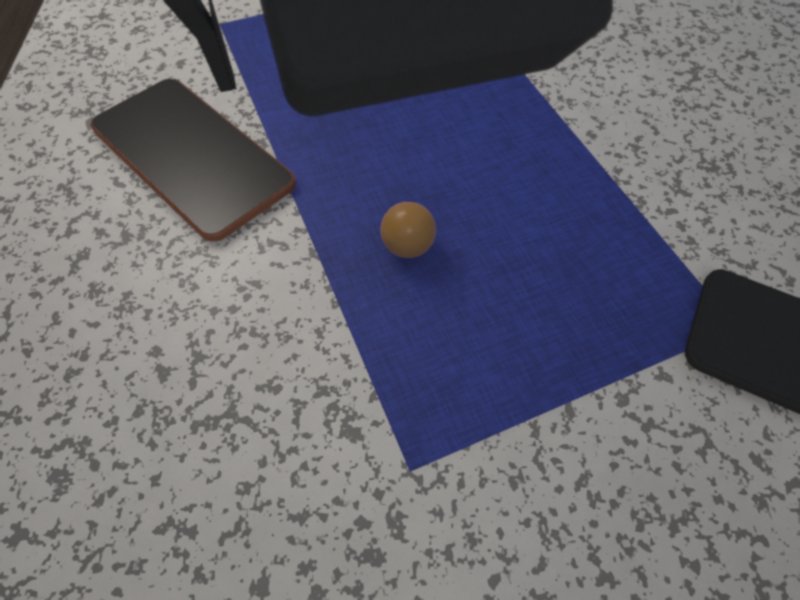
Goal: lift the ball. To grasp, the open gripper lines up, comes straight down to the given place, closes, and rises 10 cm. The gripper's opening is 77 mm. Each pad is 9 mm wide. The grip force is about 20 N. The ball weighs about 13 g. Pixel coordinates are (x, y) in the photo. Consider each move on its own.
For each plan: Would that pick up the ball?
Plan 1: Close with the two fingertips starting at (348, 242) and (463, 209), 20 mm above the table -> Yes
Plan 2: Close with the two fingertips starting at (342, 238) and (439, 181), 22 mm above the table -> No
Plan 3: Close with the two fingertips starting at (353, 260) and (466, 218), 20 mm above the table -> Yes
